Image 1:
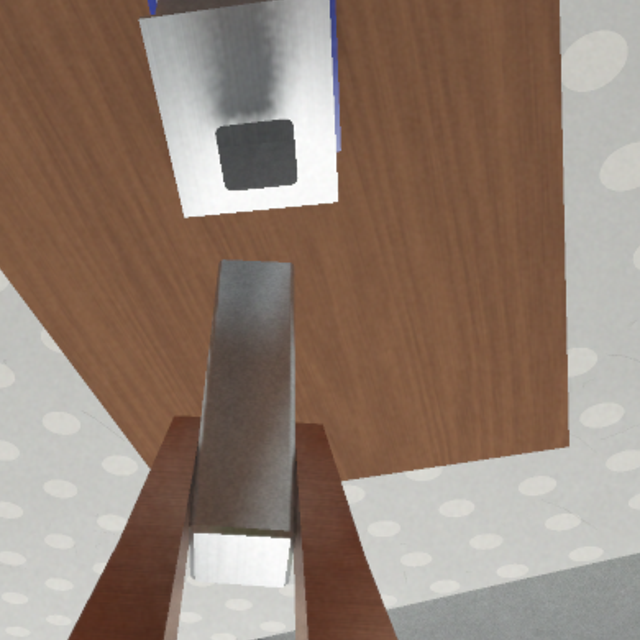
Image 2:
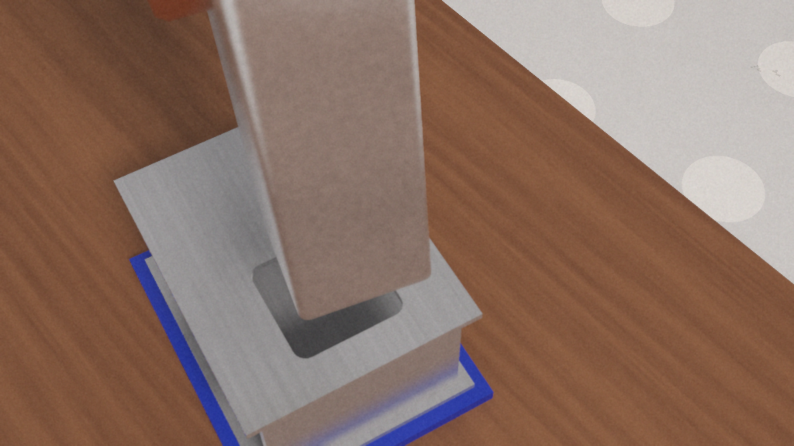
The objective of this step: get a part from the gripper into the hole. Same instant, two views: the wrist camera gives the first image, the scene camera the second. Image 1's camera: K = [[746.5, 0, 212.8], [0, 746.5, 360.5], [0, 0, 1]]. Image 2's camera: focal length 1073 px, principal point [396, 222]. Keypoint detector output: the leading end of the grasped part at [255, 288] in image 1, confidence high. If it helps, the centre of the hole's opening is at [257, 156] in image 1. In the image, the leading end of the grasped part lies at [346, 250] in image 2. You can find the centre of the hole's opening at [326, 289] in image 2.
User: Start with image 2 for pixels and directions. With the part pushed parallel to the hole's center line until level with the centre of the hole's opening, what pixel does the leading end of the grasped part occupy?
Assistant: [357, 364]
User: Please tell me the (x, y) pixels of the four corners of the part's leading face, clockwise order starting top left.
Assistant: [271, 225], [382, 188], [424, 277], [307, 318]
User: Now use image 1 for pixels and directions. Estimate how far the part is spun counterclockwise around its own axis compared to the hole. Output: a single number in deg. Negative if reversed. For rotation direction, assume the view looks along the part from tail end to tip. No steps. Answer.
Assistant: -9
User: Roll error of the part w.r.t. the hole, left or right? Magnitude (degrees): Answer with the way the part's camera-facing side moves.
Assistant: 9° right
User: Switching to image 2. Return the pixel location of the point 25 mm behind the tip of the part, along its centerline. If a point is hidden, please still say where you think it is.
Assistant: [329, 152]
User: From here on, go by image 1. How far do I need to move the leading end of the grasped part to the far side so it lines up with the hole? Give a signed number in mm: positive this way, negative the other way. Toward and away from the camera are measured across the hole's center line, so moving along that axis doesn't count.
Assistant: -18.5
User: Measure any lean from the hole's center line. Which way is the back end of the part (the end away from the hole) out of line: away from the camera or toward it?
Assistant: Toward it
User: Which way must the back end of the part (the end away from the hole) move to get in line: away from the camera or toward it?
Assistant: Away from the camera
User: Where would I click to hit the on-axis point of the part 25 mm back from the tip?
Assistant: [252, 344]
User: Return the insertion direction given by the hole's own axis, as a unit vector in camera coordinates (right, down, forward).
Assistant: [0.05, -0.75, 0.66]
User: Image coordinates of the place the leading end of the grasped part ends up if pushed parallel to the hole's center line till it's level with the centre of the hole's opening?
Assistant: [256, 203]
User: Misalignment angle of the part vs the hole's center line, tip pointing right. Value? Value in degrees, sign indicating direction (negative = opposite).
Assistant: 1
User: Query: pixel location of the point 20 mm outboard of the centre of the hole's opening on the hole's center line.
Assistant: [257, 193]
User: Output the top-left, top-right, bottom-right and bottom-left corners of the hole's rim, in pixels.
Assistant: [213, 127], [293, 117], [298, 184], [225, 192]
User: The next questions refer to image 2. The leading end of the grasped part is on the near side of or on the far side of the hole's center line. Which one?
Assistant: near side
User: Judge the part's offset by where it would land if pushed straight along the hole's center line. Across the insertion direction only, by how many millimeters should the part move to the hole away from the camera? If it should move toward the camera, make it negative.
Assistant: +18.0 mm
